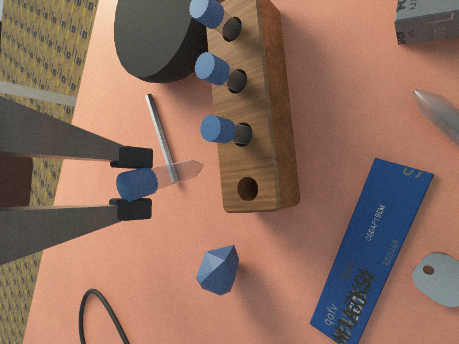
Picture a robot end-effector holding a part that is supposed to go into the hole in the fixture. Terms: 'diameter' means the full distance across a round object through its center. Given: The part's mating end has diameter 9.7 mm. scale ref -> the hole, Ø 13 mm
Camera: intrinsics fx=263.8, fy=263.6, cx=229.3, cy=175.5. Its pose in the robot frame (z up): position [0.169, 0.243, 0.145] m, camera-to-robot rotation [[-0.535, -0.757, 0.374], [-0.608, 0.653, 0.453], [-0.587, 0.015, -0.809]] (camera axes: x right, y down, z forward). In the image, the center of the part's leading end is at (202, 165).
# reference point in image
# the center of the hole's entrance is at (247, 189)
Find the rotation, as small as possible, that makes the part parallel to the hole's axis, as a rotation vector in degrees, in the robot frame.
[8, 9, 0]
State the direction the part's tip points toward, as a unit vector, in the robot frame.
[0.15, -0.14, -0.98]
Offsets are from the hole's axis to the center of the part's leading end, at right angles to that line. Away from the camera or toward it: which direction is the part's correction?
Toward the camera.
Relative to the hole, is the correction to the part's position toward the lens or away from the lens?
Toward the lens
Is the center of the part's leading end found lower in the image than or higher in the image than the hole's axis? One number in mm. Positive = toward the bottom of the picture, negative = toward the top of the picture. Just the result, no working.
-13.2
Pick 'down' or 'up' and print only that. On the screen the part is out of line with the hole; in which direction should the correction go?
down
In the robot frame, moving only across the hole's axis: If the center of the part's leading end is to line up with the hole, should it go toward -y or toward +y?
-y
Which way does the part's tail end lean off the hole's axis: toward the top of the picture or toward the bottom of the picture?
down
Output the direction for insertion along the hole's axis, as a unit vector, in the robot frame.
[0.00, 0.00, -1.00]
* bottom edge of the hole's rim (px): (247, 201)
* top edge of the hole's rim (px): (247, 176)
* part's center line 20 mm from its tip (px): (174, 173)
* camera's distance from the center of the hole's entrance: 13.9 cm
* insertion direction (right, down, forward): [0.59, -0.01, 0.81]
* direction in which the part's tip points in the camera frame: [0.58, -0.22, 0.79]
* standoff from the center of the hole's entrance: 11.5 mm
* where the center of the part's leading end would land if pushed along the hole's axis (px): (215, 165)
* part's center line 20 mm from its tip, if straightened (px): (174, 164)
